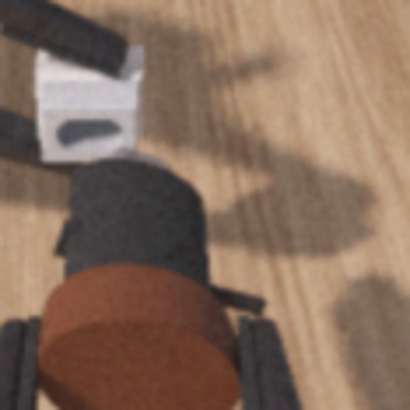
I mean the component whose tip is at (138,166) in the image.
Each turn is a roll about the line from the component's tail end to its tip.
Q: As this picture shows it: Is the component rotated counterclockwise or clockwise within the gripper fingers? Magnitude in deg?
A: clockwise, 19°
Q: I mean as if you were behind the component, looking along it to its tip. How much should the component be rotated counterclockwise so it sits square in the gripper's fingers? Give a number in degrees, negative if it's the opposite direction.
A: +19
